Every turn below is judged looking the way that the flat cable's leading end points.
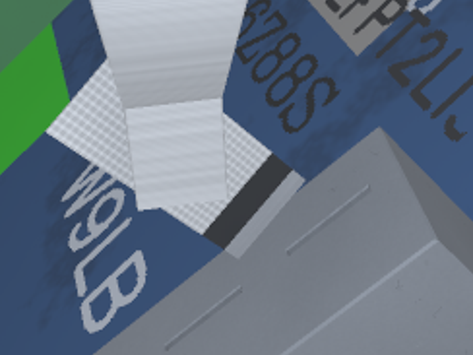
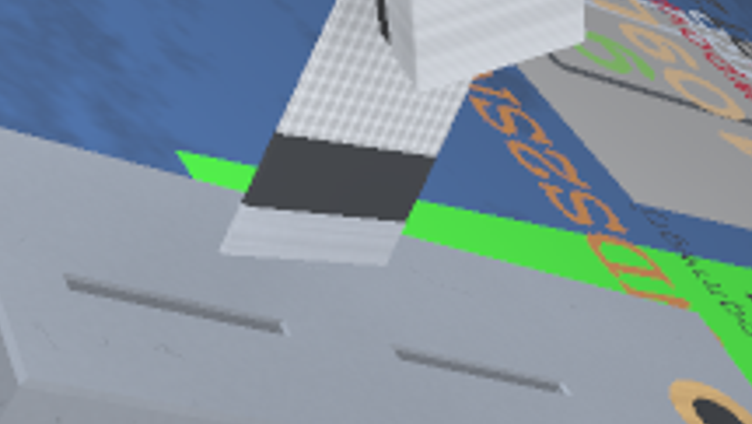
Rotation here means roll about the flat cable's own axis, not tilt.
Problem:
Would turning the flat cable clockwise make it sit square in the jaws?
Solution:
yes
